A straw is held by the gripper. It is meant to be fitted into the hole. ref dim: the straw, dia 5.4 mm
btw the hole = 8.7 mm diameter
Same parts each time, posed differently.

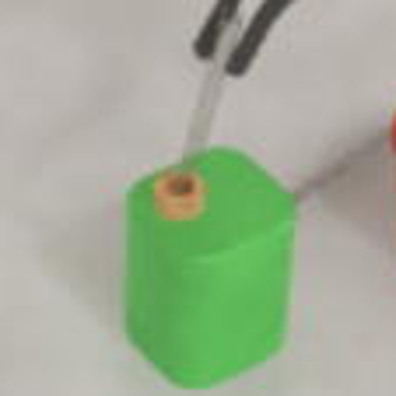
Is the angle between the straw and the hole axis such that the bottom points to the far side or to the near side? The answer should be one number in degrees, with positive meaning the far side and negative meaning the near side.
+20
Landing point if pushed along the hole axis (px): (185, 183)
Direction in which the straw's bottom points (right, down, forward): [-0.15, 0.46, 0.88]

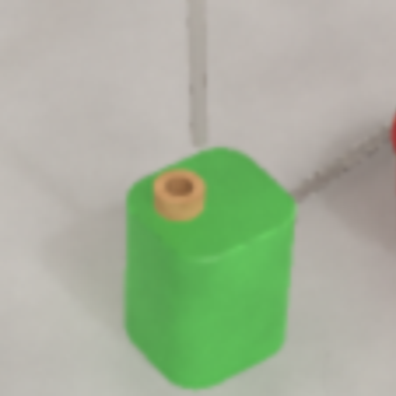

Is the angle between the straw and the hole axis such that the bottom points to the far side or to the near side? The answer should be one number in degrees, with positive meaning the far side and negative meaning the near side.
-1
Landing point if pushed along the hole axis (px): (198, 165)
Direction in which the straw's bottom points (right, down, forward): [0.01, 0.76, 0.65]

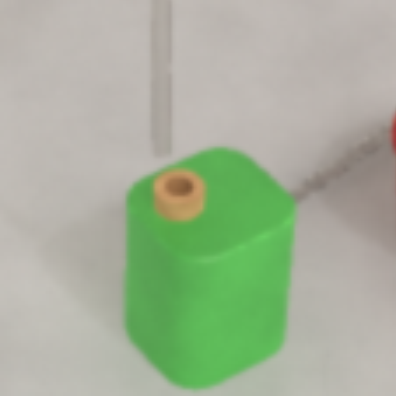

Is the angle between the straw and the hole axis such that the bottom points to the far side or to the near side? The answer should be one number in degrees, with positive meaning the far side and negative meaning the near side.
+3
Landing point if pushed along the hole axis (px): (160, 193)
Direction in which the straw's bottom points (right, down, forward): [-0.01, 0.71, 0.71]

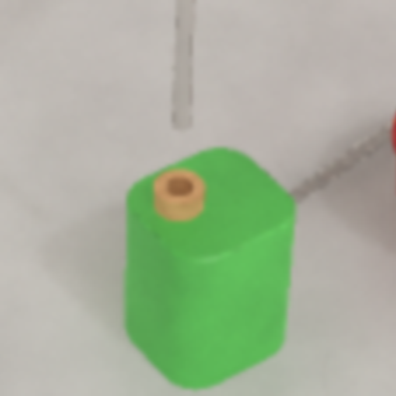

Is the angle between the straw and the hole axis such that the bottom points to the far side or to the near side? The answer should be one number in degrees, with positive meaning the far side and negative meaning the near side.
0
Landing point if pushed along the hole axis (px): (179, 186)
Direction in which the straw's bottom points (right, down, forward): [-0.03, 0.74, 0.67]

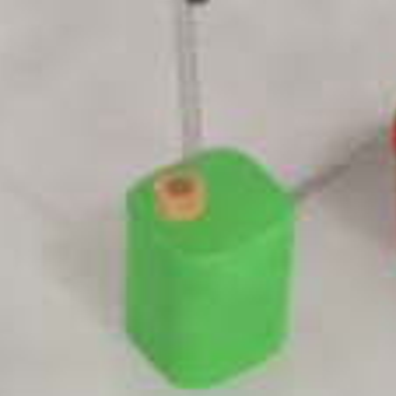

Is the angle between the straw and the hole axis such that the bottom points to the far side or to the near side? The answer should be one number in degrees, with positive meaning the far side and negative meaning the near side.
+2
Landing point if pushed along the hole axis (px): (193, 184)
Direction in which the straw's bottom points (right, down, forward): [0.04, 0.72, 0.69]

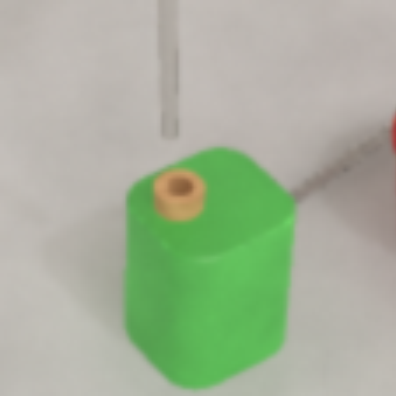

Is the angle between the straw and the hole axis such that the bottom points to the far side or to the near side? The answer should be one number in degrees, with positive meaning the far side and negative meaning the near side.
+3
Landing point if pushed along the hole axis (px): (168, 183)
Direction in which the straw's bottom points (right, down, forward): [0.00, 0.70, 0.71]

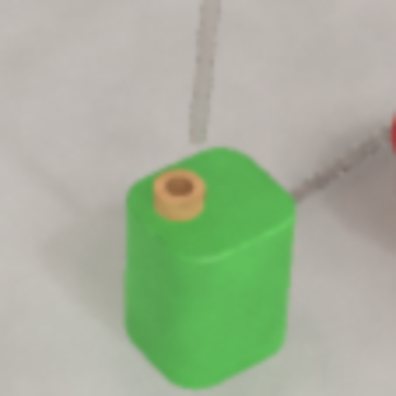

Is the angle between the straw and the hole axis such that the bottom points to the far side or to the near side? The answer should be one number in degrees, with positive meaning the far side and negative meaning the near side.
0
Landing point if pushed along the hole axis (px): (196, 164)
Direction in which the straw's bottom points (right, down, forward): [-0.08, 0.73, 0.67]
